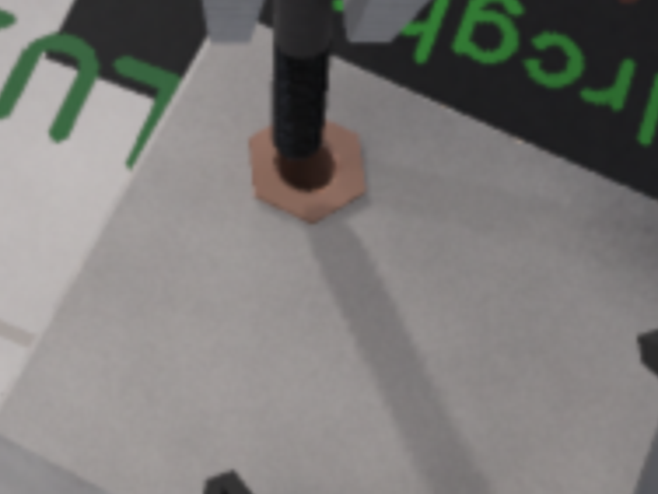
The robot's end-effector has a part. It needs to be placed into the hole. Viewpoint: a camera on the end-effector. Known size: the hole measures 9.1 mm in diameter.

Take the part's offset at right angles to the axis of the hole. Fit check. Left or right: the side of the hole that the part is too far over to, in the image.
Left

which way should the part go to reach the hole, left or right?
right

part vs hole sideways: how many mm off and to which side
3 mm, left

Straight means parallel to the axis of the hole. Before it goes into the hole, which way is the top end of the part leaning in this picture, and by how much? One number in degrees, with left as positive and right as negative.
7°

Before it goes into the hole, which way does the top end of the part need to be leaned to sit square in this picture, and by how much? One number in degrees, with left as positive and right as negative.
-7°
